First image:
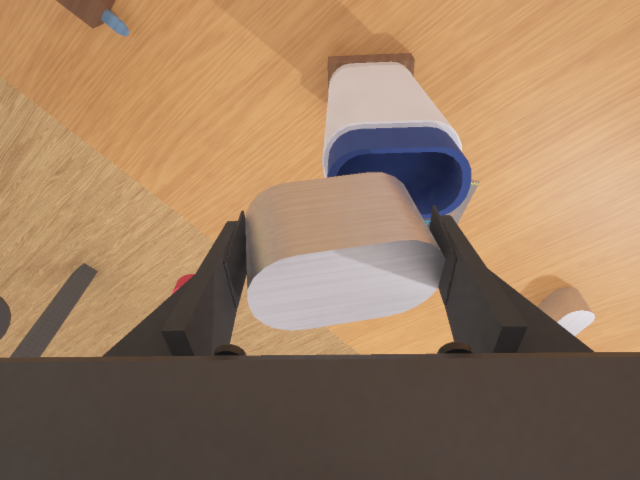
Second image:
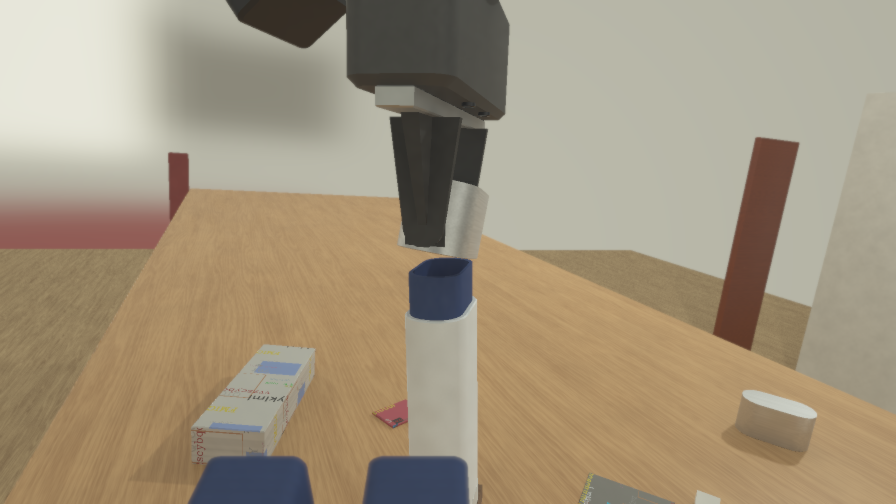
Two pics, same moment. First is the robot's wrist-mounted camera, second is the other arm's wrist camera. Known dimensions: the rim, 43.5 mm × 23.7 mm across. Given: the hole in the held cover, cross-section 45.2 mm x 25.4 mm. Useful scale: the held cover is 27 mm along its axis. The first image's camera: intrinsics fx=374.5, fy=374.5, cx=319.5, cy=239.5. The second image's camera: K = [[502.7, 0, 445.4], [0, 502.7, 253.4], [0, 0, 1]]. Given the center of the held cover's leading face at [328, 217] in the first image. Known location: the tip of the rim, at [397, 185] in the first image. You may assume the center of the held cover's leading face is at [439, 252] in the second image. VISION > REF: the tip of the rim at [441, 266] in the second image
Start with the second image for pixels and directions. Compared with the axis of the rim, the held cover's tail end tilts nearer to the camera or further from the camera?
Further
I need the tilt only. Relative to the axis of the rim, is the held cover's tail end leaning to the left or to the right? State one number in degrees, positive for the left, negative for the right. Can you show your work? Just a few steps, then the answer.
Leading end at [439, 252]
20 mm back along its center line: [448, 204]
If it were straight, that would be at [438, 203]
The difference has a component of 10.1 px to the right
At about 2.48 px/mm, that's 10.1 / 2.48 = 4.1 mm
Its tail end leans asin(4.1 / 20) = 12° that way, so its leading end points to the left
Answer: -12
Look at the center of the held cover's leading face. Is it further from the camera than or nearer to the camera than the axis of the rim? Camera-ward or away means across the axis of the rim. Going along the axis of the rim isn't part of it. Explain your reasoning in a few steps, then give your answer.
The second image: leading end at [439, 252], rim at [441, 266]
The first image: leading end at [328, 217], rim at [397, 185]
Let g be the gap along the axis, d the offset away from the second image's camera, and s the offset to the right in the second image
s ≈ -1.0 mm
In the second image it looks 5.9 mm out along the axis: 0.98 g + 0.21 d = 5.9
In the first image it looks -21.4 mm across the axis (right is positive): 1.0 d - 0.06 s = -21.4
Solving: g = 10.6 mm, d = -21.5 mm
Answer: Nearer
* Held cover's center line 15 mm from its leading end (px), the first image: [338, 253]
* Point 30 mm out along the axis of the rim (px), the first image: [414, 241]
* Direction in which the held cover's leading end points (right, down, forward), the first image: [-0.16, -0.68, 0.72]
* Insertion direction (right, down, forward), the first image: [0.04, -0.57, 0.82]
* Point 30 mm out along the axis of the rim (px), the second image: [440, 200]
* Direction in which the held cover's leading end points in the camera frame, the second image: [-0.19, 0.98, 0.03]
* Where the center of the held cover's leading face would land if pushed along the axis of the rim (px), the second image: [439, 277]
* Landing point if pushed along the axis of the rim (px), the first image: [329, 199]
